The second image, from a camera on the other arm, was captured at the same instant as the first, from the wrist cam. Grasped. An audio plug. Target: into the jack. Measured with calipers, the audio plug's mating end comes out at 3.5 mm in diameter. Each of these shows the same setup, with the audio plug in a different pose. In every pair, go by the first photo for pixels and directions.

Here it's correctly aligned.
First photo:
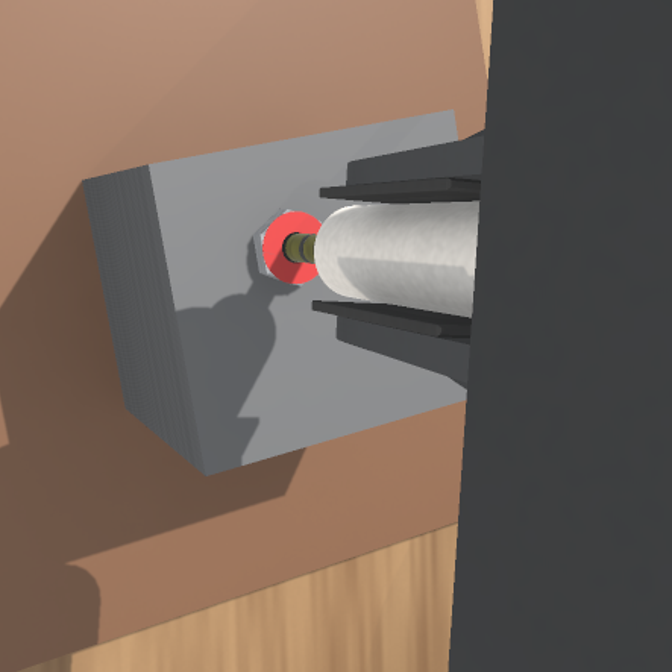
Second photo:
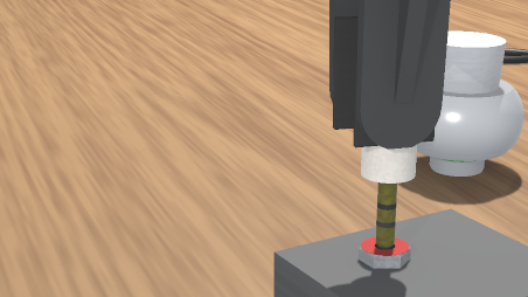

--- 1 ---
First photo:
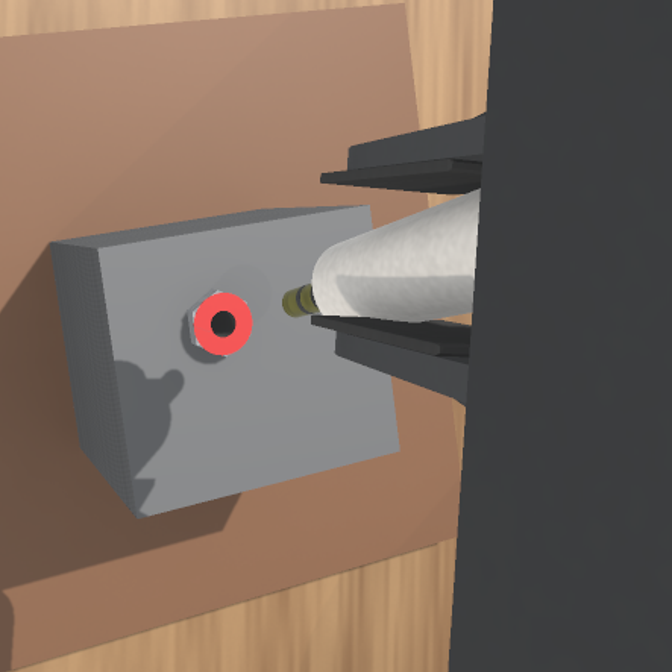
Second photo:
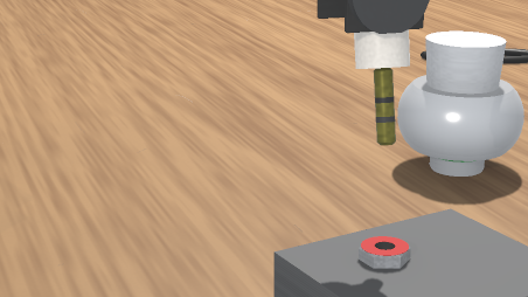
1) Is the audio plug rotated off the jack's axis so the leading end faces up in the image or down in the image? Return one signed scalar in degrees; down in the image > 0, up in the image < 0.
13
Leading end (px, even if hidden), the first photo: (293, 304)
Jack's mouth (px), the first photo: (223, 324)
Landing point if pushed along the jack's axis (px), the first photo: (235, 292)
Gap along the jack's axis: 18 mm
